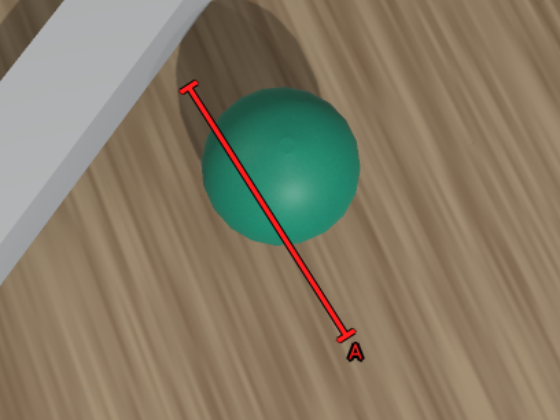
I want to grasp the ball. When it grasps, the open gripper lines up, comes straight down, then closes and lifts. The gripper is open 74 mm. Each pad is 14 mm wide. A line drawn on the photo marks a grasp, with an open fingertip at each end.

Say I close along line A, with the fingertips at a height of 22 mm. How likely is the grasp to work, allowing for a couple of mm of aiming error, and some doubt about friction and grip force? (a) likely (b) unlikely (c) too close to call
a
